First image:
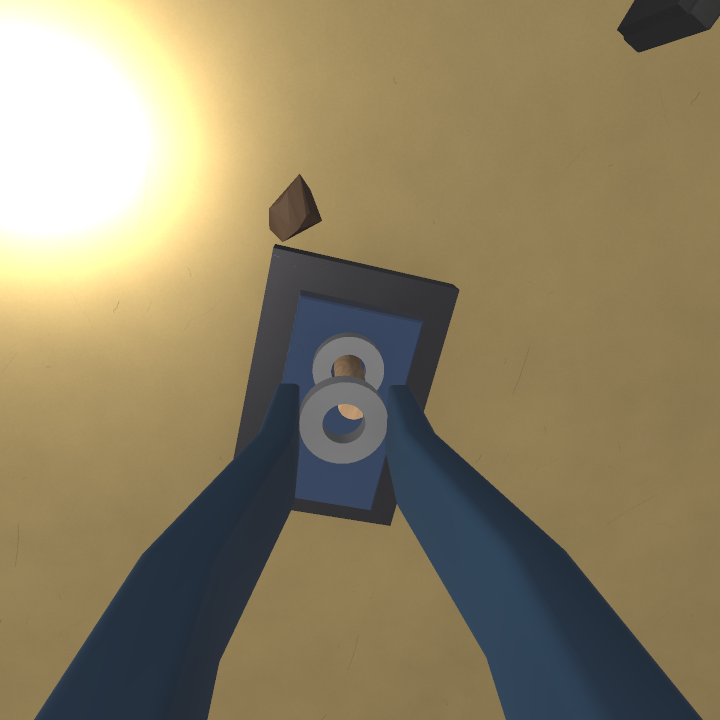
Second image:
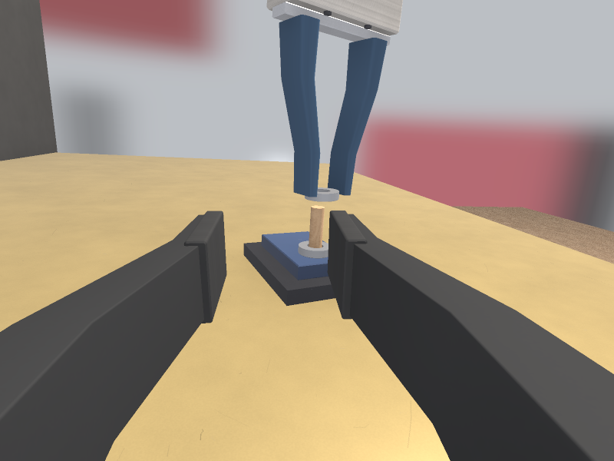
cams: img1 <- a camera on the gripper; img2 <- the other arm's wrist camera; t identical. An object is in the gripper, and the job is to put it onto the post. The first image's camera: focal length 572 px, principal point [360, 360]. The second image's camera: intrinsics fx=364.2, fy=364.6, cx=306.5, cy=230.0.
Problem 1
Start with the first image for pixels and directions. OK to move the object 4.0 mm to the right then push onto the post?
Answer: No. Swing the object's back end 2° to the left, pivoting on its leading end. Then make that move, and slide it straight on.
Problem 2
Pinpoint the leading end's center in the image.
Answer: [342, 415]
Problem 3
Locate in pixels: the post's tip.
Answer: [354, 404]
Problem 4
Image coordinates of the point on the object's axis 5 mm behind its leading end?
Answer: [343, 423]
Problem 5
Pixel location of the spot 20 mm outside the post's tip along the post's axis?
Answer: [359, 433]
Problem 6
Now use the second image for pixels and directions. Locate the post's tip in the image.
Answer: [317, 207]
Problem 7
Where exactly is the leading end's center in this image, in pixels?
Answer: [321, 198]
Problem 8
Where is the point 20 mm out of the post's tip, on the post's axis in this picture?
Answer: [319, 179]
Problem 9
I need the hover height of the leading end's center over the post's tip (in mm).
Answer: 6.0 mm
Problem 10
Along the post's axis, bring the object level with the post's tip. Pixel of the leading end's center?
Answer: [321, 206]
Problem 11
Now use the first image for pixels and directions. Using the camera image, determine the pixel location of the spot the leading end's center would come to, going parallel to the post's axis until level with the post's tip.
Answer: [341, 407]
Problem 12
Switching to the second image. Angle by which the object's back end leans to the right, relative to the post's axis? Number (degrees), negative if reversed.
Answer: -2
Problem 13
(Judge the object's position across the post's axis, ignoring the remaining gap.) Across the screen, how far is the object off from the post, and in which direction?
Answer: 2.4 mm to the right
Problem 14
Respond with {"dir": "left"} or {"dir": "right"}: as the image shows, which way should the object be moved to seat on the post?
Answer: {"dir": "left"}
